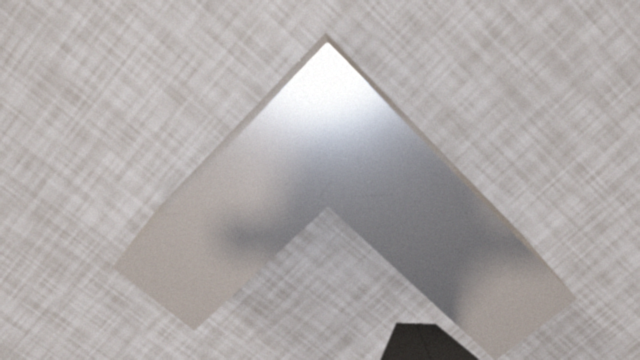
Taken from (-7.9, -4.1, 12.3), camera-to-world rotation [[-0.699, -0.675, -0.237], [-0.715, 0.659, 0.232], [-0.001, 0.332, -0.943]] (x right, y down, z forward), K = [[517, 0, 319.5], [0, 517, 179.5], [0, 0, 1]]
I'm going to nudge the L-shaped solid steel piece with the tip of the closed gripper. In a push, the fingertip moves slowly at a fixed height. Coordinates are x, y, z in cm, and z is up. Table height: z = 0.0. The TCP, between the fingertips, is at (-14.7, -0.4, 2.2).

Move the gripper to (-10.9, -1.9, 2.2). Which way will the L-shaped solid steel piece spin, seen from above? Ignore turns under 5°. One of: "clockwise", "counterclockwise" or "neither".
counterclockwise
